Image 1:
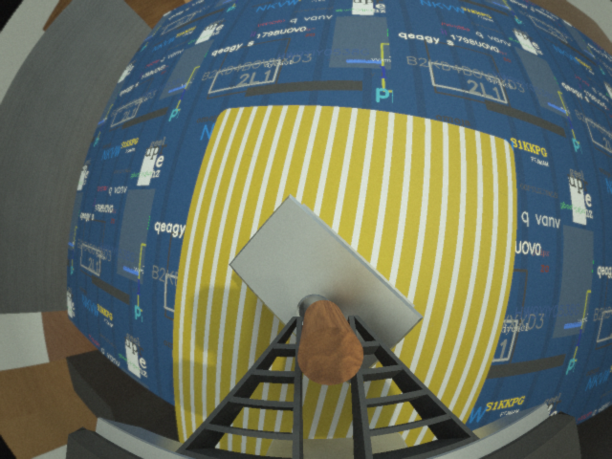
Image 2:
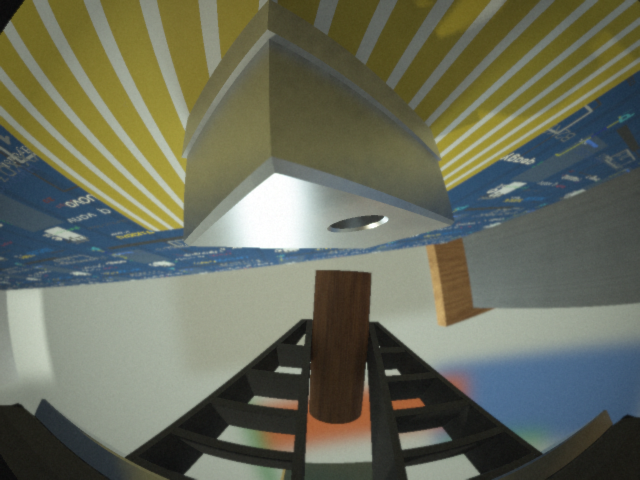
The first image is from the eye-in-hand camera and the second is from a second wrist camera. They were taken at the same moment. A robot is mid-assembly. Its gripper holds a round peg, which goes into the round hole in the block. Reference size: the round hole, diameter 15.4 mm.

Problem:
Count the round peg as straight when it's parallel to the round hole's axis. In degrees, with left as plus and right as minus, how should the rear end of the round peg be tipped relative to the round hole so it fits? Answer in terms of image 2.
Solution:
-11°
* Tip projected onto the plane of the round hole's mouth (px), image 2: (336, 227)

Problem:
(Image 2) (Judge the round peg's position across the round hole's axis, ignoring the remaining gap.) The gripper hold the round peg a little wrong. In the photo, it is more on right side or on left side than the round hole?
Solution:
Left side
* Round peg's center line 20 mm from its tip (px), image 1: (325, 332)
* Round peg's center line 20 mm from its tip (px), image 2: (339, 344)
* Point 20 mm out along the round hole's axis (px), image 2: (369, 296)
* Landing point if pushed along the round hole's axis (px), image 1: (327, 311)
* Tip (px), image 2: (343, 271)
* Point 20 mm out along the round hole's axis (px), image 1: (304, 323)
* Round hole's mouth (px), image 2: (357, 224)
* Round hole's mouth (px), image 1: (314, 312)
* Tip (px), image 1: (323, 318)
